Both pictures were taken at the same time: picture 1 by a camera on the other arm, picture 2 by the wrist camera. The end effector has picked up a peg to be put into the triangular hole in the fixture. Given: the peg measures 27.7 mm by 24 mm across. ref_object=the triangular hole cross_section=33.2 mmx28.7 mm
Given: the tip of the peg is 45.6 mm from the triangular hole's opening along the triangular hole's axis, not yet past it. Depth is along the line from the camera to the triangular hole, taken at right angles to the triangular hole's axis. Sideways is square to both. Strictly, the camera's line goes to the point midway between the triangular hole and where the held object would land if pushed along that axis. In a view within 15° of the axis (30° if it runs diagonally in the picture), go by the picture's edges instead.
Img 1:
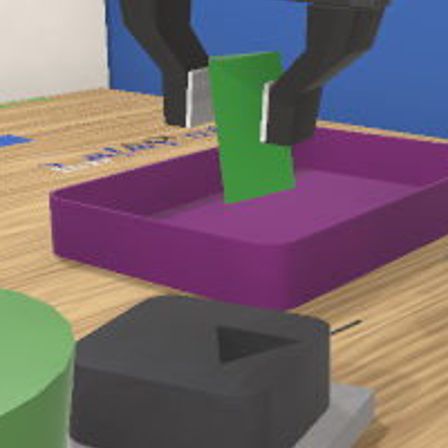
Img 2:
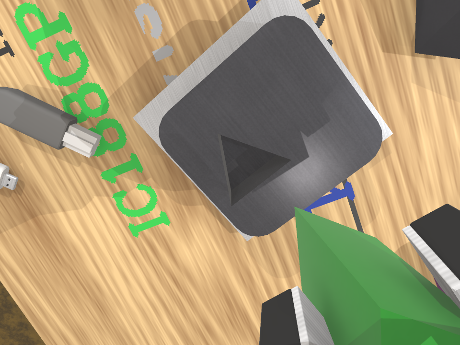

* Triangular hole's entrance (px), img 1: [246, 342]
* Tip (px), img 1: [248, 193]
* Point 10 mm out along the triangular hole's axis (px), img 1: [246, 314]
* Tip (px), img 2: [324, 245]
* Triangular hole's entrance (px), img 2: [246, 167]
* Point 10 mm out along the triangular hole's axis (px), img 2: [248, 174]
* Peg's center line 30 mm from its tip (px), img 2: [376, 308]
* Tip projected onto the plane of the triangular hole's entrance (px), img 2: [294, 191]
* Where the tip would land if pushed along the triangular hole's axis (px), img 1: [250, 316]

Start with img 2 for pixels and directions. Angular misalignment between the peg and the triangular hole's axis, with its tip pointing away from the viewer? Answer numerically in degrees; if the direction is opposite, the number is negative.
2

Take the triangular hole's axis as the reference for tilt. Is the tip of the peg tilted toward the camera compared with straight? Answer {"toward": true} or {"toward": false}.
{"toward": false}

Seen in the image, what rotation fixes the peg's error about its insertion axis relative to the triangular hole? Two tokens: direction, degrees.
anticlockwise 3

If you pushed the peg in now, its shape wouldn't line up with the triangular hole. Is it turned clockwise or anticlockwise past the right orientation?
It's turned clockwise past it.

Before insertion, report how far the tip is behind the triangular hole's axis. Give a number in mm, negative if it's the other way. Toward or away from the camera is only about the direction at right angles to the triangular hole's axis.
18.0

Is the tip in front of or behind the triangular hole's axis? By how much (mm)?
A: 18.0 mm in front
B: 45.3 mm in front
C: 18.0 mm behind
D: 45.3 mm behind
C

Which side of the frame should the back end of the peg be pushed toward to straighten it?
Left

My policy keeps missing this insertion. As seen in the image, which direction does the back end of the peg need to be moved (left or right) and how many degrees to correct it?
Left, 6 degrees

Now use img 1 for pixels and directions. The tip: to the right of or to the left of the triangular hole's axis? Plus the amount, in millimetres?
Right, 1.5 mm

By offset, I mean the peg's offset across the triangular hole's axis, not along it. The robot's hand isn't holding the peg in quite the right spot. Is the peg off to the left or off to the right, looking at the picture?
It's off to the right.
